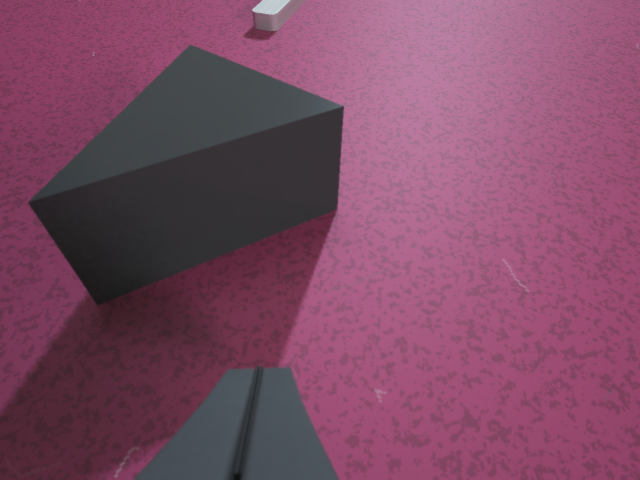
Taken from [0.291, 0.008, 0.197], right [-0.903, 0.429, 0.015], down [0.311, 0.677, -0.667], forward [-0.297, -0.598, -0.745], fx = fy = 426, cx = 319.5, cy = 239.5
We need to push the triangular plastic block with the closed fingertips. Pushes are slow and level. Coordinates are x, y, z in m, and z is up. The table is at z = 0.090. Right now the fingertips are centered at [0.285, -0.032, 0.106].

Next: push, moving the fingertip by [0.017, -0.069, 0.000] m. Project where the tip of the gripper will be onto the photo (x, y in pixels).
[130, 207]

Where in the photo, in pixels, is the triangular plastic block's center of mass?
[212, 163]

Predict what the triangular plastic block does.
It slides, and turns clockwise by about 25° (seen from above).

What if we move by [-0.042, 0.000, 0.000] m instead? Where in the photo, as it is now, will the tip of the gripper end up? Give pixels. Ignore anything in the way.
[420, 313]
